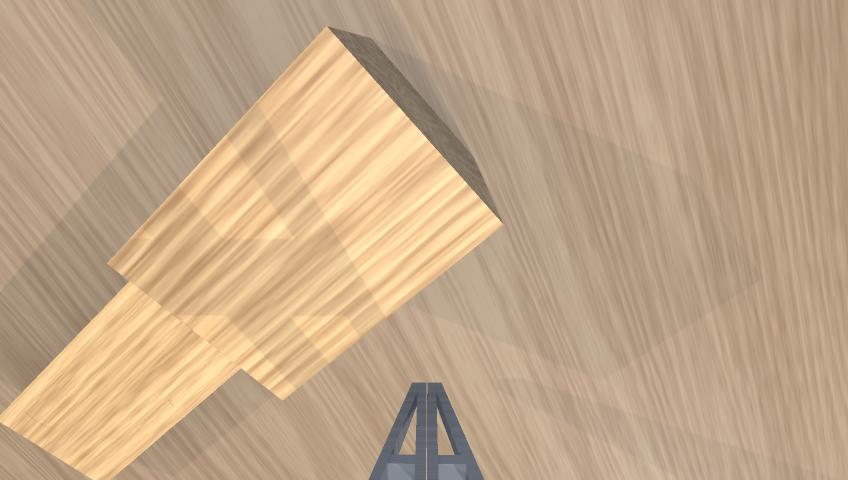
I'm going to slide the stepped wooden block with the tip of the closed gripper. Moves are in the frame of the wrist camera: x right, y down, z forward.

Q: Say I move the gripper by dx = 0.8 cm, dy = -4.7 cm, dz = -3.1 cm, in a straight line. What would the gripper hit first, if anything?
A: The stepped wooden block
